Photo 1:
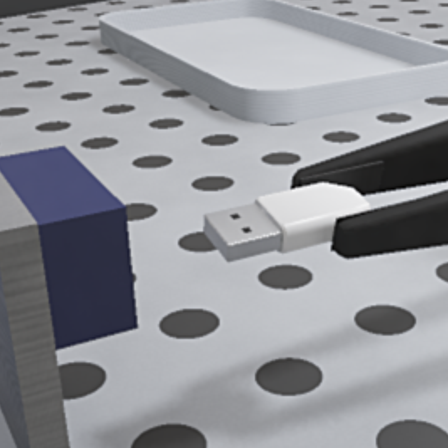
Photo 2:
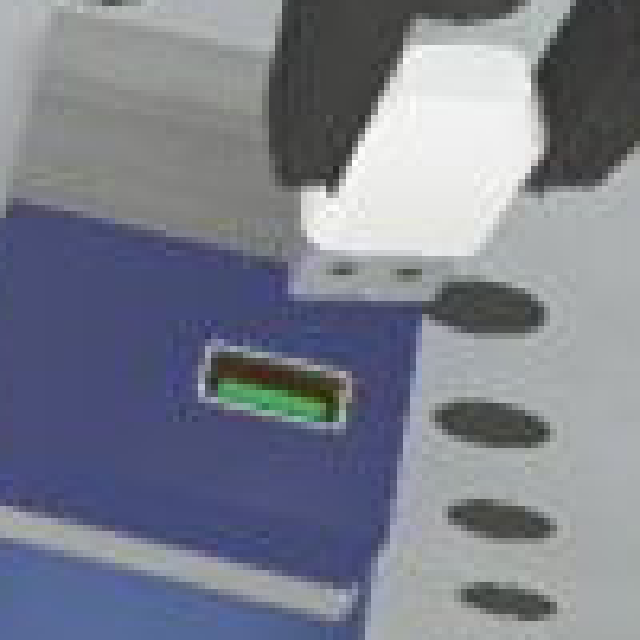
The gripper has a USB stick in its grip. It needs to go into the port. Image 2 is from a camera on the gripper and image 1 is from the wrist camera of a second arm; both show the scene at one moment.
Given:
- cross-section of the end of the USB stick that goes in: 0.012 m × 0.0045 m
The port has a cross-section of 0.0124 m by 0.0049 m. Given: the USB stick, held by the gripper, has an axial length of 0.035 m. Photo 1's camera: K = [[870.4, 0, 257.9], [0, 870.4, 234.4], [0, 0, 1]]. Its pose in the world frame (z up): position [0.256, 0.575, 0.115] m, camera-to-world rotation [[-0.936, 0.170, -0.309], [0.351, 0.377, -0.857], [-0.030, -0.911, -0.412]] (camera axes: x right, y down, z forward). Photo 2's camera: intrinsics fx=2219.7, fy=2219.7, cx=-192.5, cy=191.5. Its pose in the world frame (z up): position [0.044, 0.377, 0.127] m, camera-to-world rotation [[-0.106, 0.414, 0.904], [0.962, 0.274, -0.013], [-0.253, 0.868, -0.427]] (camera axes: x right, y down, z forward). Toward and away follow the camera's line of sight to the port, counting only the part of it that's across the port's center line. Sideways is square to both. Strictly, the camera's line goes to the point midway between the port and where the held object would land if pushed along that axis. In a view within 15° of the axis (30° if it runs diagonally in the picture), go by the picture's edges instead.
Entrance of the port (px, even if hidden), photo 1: (111, 243)
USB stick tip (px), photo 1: (215, 238)
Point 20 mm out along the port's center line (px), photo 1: (205, 222)
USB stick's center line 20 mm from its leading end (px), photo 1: (301, 218)
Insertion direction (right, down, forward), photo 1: [-0.89, 0.21, -0.41]
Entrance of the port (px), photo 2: (274, 386)
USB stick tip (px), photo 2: (358, 275)
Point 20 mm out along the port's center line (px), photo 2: (318, 299)
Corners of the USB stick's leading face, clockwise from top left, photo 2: (285, 248), (429, 254), (433, 303), (288, 296)
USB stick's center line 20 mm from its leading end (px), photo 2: (416, 167)
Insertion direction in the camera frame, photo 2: [0.01, 0.44, 0.90]
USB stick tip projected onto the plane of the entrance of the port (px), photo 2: (310, 367)
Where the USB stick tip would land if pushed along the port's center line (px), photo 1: (117, 261)

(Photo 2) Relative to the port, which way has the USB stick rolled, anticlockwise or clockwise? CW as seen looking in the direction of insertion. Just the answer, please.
Anticlockwise

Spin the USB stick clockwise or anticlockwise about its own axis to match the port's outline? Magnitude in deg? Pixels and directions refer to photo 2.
12° clockwise

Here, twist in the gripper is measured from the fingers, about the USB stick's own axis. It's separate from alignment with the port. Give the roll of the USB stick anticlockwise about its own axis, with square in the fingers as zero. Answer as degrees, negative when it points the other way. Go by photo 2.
-3

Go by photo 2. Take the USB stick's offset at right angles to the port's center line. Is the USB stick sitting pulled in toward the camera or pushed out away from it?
Pushed out away from the camera, 3 mm.

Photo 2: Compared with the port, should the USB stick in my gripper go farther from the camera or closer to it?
It should go closer to the camera.

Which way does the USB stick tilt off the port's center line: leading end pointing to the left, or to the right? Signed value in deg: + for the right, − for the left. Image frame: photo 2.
0
